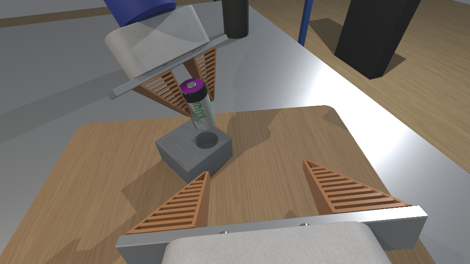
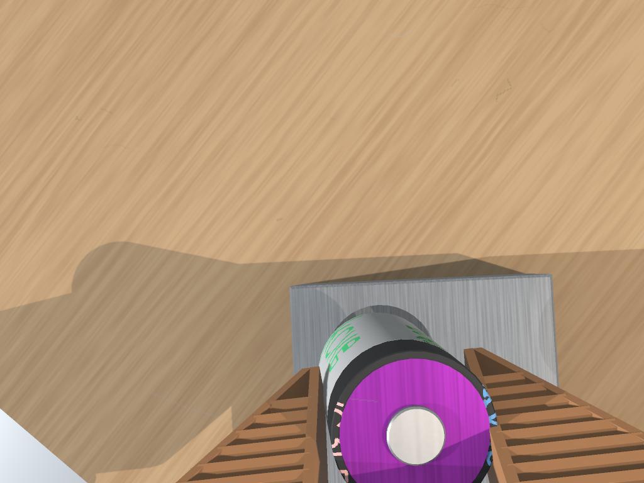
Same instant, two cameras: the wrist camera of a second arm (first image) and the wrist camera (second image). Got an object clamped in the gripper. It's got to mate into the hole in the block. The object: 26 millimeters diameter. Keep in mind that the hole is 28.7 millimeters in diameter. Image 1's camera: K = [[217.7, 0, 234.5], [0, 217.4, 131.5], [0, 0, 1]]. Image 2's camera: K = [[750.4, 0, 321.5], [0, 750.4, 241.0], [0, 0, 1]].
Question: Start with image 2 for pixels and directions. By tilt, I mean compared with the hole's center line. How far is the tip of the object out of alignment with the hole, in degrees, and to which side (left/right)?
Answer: 7 degrees, left

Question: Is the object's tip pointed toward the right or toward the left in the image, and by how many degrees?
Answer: Toward the left, 7°

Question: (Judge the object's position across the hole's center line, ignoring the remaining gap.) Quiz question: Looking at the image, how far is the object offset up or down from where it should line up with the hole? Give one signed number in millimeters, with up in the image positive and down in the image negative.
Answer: +1.2 mm

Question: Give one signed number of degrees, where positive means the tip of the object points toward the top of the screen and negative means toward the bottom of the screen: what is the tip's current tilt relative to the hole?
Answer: 3

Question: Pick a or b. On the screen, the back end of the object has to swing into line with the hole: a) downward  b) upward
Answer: b

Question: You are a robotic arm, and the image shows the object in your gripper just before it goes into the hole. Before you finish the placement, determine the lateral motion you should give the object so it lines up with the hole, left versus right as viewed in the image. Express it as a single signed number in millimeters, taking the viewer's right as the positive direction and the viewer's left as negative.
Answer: +1.0 mm

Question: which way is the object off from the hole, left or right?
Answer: left
